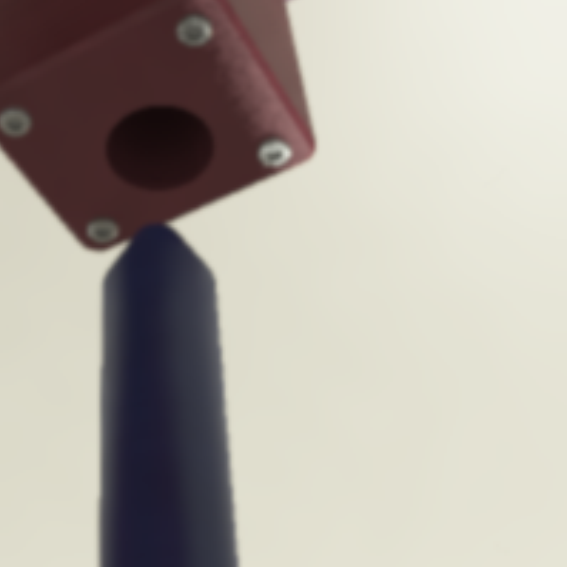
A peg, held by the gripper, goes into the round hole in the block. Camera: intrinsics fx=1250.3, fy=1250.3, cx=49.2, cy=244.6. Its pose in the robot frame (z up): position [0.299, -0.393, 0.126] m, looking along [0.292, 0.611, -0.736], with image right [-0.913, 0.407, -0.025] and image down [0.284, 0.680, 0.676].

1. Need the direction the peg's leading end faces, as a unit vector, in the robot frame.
[-0.02, -0.02, -1.00]
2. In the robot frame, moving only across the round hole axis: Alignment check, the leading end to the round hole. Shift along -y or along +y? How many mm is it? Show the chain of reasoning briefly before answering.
Move right ≈ 1.1 mm, along [-0.95, 0.31, 0.00]
Move to the far side ≈ 0.7 mm, along [0.31, 0.95, 0.00]
y: 1.1 × 0.31 + 0.7 × 0.95 = 1.0 mm
So: 1.0 mm +y
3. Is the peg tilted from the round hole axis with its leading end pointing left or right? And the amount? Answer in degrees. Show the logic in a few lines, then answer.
Leading end at (157, 240)
30 mm back along its center line: (163, 422)
If it were straight, that would be at (167, 417)
The difference has a component of 3.9 px left
At about 8.79 px/mm, that's 3.9 / 8.79 = 0.4 mm
Its rear end leans asin(0.4 / 30) = 1° that way, so its leading end points right
So: 1 degree right
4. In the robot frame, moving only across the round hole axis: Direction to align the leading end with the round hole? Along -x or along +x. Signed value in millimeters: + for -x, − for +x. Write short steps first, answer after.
Move right ≈ 1.1 mm, along [-0.95, 0.31, 0.00]
Move to the far side ≈ 0.7 mm, along [0.31, 0.95, 0.00]
x: 1.1 × -0.95 + 0.7 × 0.31 = -0.8 mm
So: 0.8
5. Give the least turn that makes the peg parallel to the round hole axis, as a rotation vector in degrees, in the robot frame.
[1, -1, 0]
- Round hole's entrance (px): (159, 149)
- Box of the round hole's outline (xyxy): [105, 105, 214, 190]
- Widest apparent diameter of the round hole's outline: 109 px
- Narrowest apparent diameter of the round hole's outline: 85 px
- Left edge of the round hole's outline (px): (105, 152)
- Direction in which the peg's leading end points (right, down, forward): [0.04, -0.69, 0.72]
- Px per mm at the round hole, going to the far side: 5.5
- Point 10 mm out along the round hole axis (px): (162, 194)
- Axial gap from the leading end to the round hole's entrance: 20.2 mm
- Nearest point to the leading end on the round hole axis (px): (165, 243)
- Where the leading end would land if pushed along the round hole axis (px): (151, 145)
